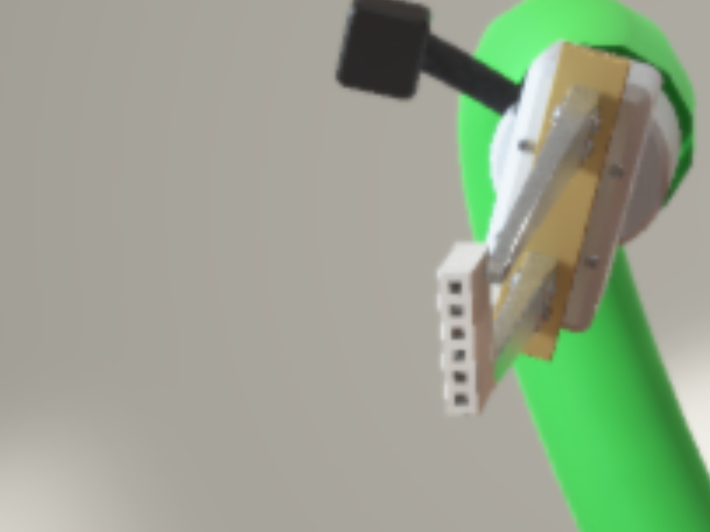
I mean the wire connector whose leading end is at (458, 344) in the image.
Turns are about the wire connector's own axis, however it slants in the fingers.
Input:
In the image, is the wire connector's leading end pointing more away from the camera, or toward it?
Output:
toward
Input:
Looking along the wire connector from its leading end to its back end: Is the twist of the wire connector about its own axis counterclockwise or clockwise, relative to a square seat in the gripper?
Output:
counterclockwise
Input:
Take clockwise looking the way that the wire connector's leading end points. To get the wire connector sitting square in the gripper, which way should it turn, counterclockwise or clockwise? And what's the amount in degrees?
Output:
15.6° counterclockwise
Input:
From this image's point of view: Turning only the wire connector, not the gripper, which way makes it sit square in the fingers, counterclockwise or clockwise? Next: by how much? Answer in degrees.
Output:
15.6° clockwise
